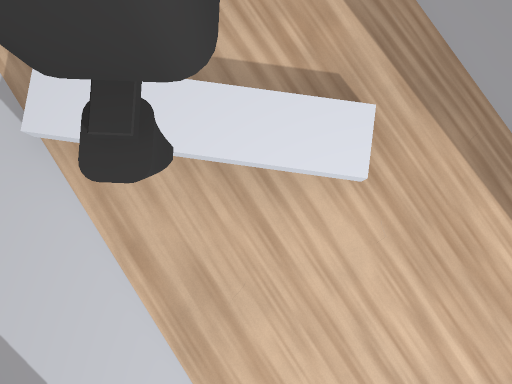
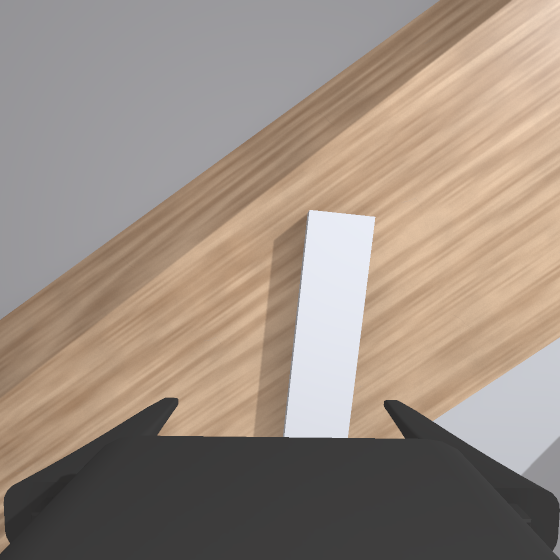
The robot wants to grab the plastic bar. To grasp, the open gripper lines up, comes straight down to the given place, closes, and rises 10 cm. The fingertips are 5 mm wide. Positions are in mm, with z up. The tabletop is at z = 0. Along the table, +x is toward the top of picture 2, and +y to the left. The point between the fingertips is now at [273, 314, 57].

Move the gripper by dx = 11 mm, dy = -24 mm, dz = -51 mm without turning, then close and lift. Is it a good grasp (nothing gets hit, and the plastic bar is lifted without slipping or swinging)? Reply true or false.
true
